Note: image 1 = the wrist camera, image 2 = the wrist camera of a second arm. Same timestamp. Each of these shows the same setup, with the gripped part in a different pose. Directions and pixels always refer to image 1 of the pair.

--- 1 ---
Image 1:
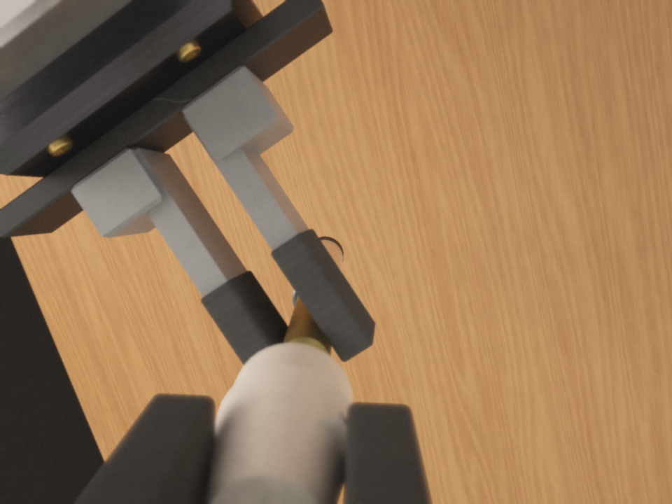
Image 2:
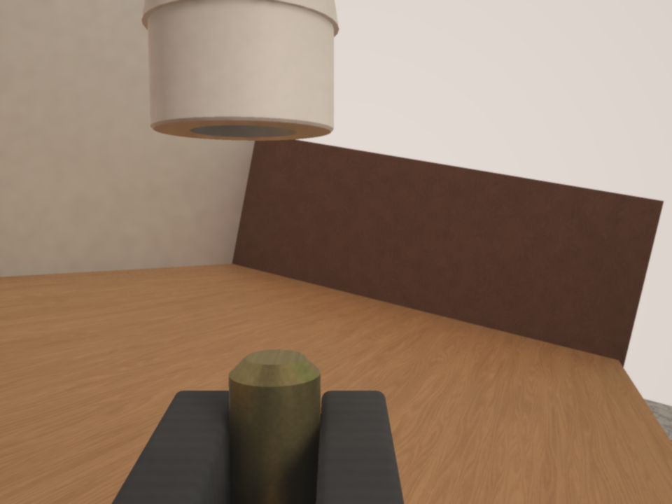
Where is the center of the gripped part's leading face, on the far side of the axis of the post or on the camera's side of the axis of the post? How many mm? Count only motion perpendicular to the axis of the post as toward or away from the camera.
4.7 mm to the camera's side
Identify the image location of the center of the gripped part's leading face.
(292, 398)
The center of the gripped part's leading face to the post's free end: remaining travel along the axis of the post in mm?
26.7 mm

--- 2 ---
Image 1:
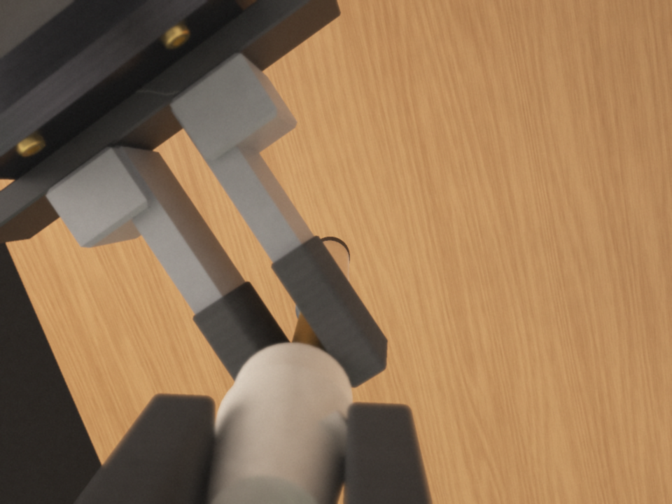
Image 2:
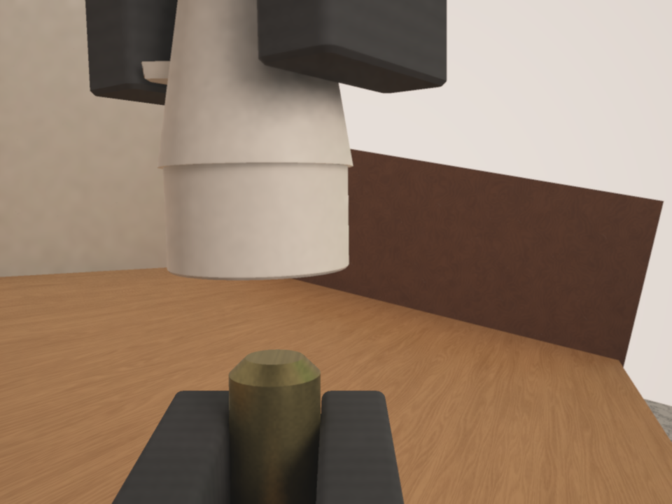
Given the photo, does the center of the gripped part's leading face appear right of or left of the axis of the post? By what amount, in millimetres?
2.6 mm left
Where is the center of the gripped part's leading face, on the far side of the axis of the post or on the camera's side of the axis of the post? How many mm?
4.2 mm to the camera's side
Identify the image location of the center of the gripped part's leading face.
(292, 398)
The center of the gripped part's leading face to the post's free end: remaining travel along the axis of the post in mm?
11.5 mm

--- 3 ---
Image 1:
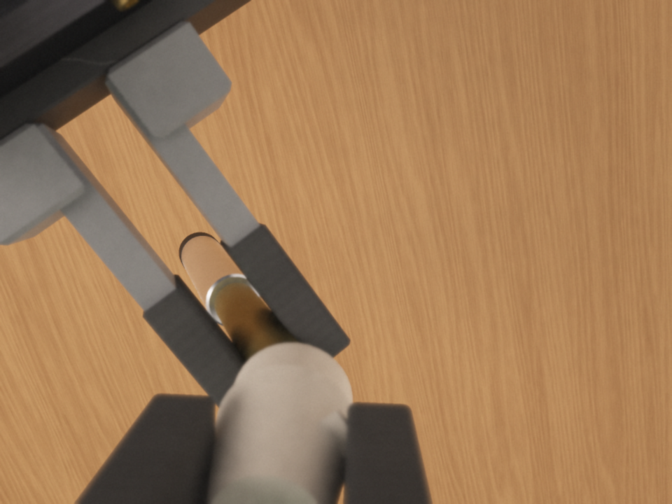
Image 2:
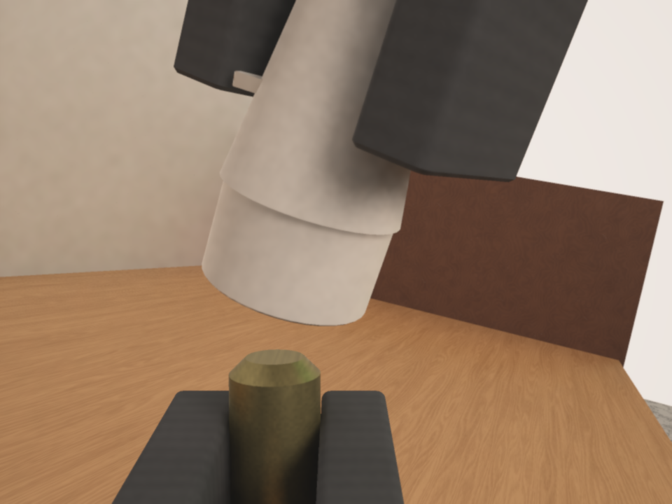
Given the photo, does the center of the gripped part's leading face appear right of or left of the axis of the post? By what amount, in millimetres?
1.7 mm left
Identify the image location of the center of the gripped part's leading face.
(292, 398)
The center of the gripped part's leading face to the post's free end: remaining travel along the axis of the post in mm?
8.9 mm

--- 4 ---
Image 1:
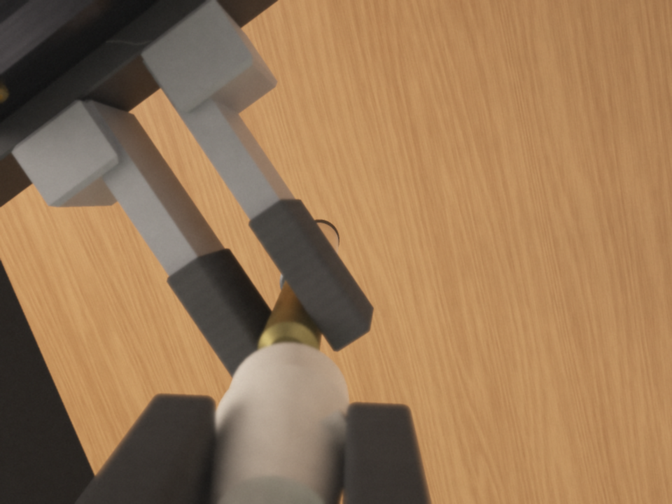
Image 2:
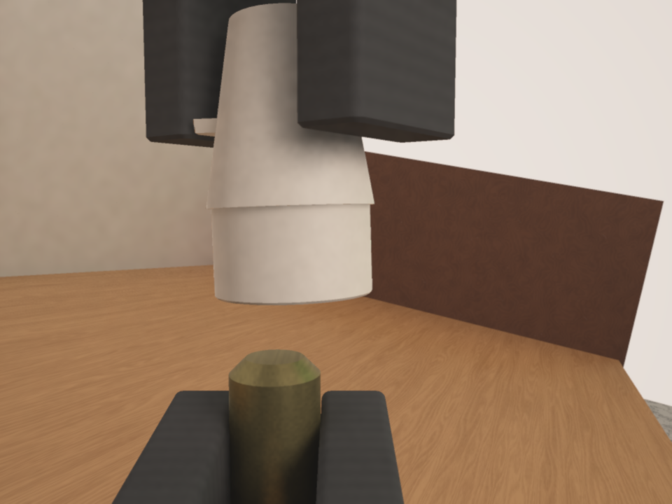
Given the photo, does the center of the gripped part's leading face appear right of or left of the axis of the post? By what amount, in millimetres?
2.1 mm right
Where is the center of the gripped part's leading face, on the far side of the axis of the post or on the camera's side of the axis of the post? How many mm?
4.6 mm to the far side
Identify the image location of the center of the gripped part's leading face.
(289, 398)
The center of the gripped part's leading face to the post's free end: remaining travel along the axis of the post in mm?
7.1 mm
